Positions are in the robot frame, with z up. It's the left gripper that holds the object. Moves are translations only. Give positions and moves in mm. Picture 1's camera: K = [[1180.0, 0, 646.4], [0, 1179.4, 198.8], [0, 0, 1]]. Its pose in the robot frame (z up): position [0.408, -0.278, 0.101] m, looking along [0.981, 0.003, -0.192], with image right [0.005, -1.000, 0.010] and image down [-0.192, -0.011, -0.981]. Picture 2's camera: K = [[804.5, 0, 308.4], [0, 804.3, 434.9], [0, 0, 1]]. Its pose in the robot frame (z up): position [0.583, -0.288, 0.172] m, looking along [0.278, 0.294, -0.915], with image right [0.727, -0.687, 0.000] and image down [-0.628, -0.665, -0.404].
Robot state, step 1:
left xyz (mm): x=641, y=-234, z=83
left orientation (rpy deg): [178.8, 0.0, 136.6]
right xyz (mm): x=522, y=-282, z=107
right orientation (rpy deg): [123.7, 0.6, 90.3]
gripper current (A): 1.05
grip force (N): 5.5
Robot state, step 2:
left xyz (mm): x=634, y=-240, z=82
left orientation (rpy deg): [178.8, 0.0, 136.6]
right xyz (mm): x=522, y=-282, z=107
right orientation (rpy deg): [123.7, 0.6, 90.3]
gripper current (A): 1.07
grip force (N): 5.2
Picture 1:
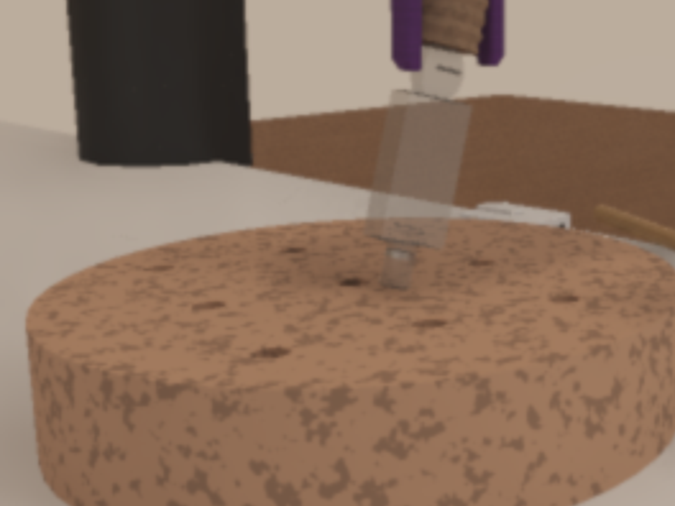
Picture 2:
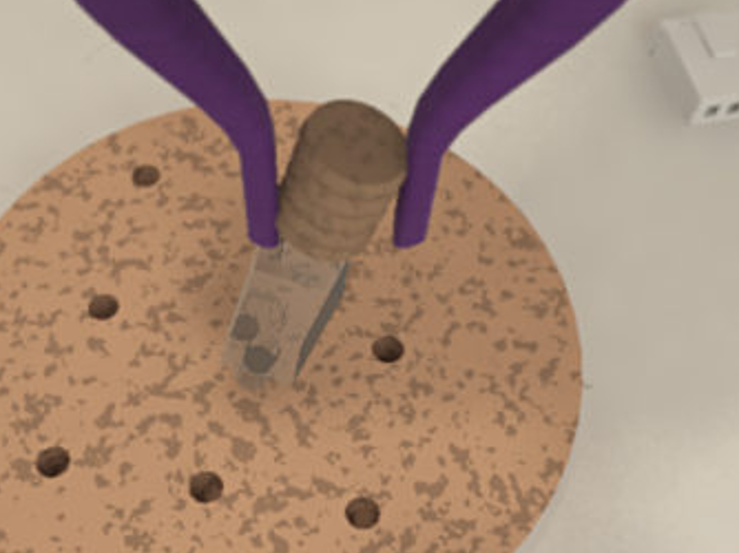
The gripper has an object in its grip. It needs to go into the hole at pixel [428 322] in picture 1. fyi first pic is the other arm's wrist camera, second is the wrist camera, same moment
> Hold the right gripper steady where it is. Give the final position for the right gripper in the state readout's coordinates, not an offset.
x=522, y=-282, z=107
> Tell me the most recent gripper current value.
1.07 A
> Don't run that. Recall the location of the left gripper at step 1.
x=641, y=-234, z=83
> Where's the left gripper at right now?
x=634, y=-240, z=82
